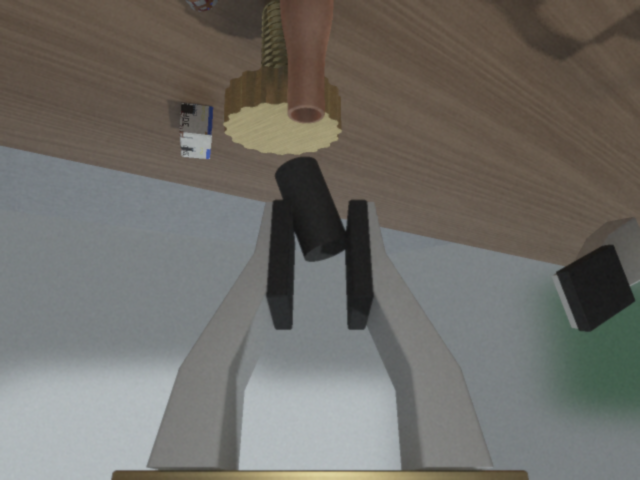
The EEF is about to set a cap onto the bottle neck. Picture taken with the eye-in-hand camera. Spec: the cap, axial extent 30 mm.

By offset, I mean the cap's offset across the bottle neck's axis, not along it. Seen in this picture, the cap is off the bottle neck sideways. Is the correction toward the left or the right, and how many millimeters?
Toward the right, 3 mm

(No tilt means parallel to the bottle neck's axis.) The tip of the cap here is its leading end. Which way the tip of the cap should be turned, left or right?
It should be turned to the right.

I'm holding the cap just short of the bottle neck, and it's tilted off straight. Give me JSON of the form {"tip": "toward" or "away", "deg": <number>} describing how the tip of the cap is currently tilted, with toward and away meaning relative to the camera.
{"tip": "away", "deg": 11}

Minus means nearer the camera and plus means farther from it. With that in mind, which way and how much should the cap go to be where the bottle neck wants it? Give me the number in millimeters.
-17 mm

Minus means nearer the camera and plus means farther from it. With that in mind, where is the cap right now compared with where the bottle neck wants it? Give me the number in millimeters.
+17 mm

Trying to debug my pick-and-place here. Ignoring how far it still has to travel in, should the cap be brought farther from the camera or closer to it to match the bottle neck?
Closer
